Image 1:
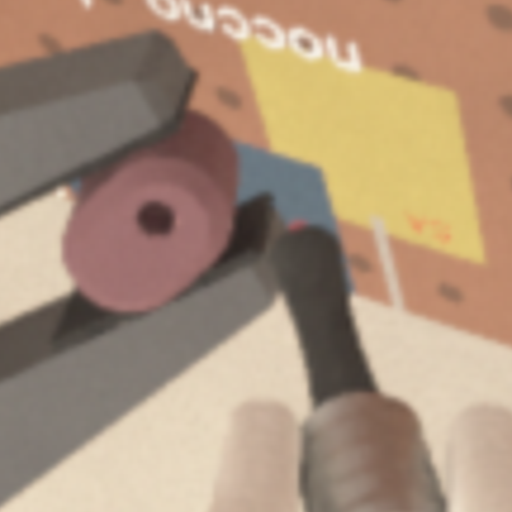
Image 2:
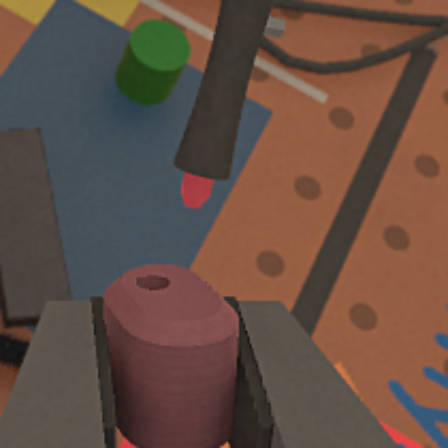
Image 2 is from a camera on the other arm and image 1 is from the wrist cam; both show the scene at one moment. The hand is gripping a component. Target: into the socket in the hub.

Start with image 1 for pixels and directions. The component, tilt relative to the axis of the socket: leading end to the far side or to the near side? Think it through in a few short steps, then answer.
Leading end at (298,229)
30 mm back along its center line: (352,426)
If it were straight, that would be at (285,380)
The difference has a component of 39.9 px to the far side
At about 10.38 px/mm, that's 39.9 / 10.38 = 3.8 mm
Its tail end leans asin(3.8 / 30) = 7° that way, so its leading end points to the near side
Answer: near side
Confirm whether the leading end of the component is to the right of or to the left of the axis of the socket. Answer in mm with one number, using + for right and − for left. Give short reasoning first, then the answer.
Leading end at (298,229), socket at (156,219)
Gap along the axis ≈ 4.1 mm
Pushed straight in, it lands at (300,212)
Its miss has a component of 140.2 px right
Scale that way ≈ 10.05 px/mm
Offset = 140.2 / 10.05 = 14.0 mm
Answer: 14.0
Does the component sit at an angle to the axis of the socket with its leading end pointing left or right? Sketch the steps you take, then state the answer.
Leading end at (298,229)
30 mm back along its center line: (352,426)
If it were straight, that would be at (285,380)
The difference has a component of 76.5 px right
At about 11.84 px/mm, that's 76.5 / 11.84 = 6.5 mm
Its tail end leans asin(6.5 / 30) = 13° that way, so its leading end points left
Answer: left
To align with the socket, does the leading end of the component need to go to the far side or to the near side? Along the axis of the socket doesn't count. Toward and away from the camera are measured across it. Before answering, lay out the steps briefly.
Image 1: leading end at (298,229), socket at (156,219)
Image 2: leading end at (191,205), socket at (153,281)
Let g be the gap along the axis, d the offset away from image 1's camera, and s the offset to the right in image 1
s ≈ 14.0 mm
In image 1 it looks -2.6 mm out along the axis: 0.43 g + 0.9 d - 0.08 s = -2.6
In image 2 it looks 9.7 mm out along the axis: 0.9 g - 0.24 d + 0.37 s = 9.7
Solving: g = 4.1 mm, d = -3.6 mm
Answer: far side
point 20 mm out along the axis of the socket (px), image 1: (132,311)
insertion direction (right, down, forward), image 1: [-0.03, -0.47, 0.88]
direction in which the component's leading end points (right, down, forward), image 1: [-0.21, -0.60, 0.77]
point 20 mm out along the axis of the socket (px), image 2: (157,118)
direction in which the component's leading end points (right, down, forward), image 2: [-0.23, 0.94, 0.26]
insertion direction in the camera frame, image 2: [0.01, 0.93, 0.36]
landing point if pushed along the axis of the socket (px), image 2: (190,235)
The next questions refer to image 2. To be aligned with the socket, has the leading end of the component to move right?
no
